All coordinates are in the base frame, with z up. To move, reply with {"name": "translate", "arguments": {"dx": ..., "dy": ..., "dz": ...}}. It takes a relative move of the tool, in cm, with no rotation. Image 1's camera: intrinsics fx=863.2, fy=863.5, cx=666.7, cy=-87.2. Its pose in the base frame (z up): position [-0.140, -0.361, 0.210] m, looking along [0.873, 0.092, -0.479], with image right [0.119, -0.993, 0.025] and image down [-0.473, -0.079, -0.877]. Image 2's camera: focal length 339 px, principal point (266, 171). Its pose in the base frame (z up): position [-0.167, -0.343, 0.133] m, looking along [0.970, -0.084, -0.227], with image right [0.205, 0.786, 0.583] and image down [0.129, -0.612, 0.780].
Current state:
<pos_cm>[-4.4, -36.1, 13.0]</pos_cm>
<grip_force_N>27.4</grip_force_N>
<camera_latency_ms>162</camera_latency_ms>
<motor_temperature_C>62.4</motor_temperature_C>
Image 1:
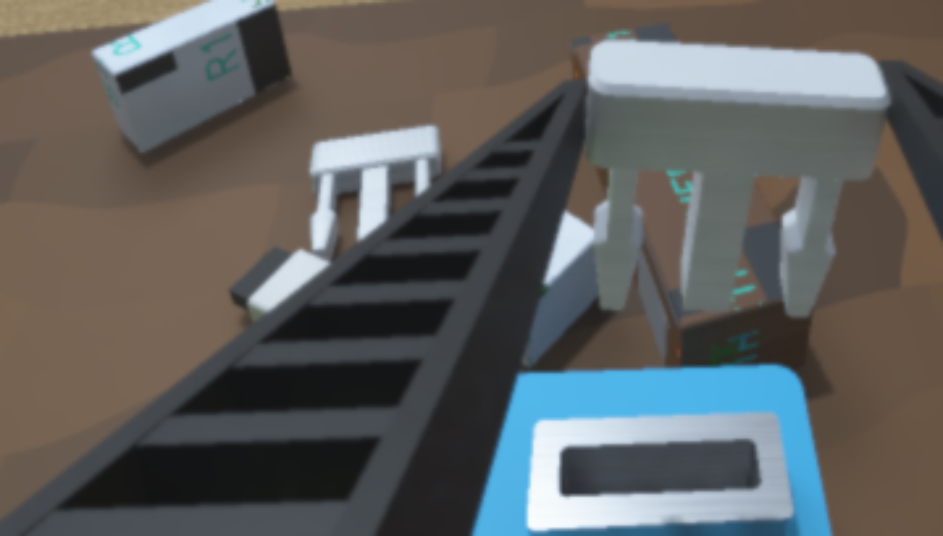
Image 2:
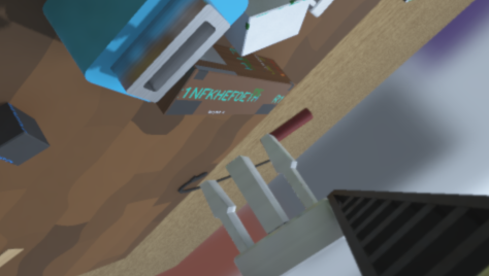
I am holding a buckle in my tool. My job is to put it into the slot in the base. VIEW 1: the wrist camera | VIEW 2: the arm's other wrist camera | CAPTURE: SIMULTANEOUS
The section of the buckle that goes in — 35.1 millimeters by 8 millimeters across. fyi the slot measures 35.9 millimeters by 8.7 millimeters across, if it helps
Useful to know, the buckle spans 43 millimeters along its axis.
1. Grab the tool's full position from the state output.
[-4.4, -36.1, 13.0]

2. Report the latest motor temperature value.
62.4 C

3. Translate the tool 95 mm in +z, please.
{"name": "translate", "arguments": {"dx": 0.0, "dy": 0.0, "dz": 9.5}}
